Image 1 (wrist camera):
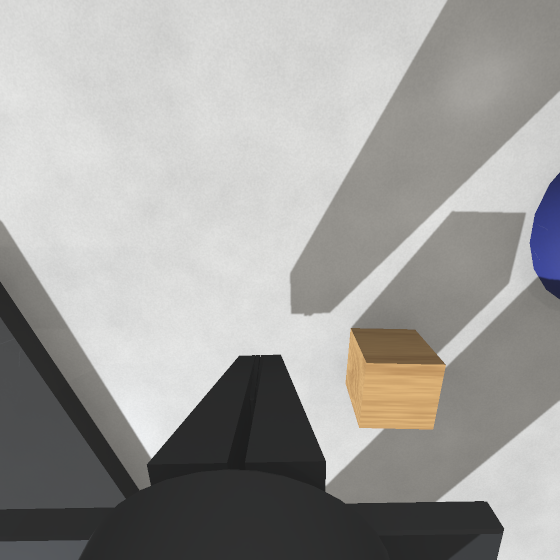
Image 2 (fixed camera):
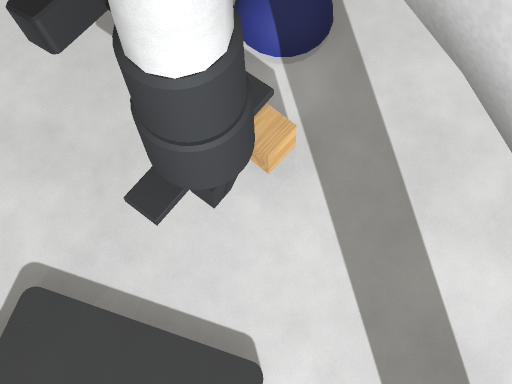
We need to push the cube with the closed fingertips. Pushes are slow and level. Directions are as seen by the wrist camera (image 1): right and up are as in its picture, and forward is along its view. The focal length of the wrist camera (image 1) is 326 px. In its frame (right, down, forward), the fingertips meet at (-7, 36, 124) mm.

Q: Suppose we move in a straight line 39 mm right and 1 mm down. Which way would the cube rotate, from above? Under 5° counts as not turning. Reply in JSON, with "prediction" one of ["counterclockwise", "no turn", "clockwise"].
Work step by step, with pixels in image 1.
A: The push goes from (261, 373) to (363, 376).
In image 1, it goes mostly right.
The center of mass is at (389, 375).
The push's line passes through the center of mass.
Pushing right, through the center of mass, slides it with almost no turn.
Answer: {"prediction": "no turn"}
